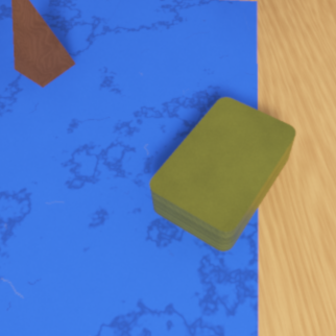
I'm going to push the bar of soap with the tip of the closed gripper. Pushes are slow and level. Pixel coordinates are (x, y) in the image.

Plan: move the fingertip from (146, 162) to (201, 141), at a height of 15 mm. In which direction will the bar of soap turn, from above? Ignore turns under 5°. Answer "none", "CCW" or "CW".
CW
